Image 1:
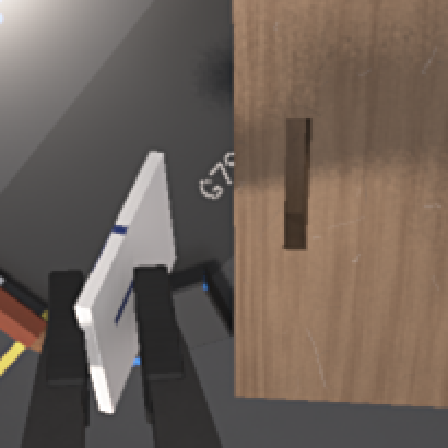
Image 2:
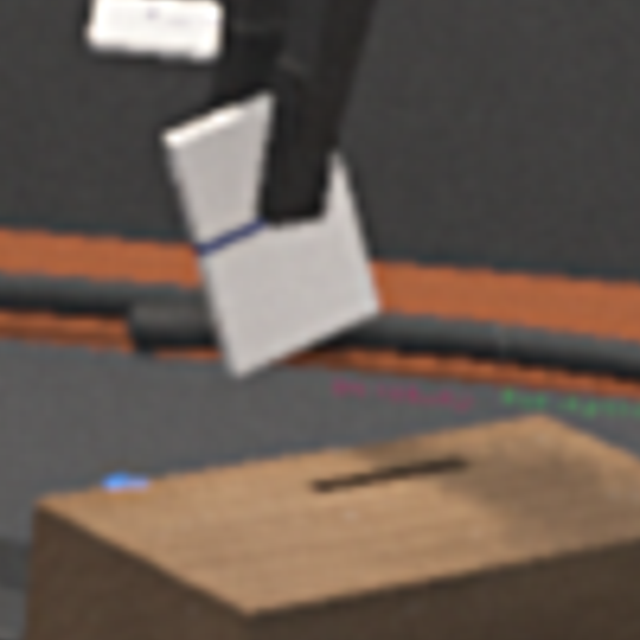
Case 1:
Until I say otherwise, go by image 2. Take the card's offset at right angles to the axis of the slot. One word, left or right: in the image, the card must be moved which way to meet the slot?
right
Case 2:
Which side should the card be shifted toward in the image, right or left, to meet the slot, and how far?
Right, 13 mm
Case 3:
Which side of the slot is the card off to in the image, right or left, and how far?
Left, 13 mm
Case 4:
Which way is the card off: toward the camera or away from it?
Away from the camera, 18 mm.
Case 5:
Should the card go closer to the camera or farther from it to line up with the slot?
Closer
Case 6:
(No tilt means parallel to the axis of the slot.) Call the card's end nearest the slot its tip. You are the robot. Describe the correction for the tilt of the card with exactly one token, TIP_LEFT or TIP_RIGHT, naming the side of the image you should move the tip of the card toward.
TIP_LEFT
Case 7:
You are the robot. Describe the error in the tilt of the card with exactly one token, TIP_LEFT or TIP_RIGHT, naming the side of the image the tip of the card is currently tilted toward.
TIP_RIGHT
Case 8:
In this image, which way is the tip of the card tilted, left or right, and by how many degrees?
Right, 20 degrees
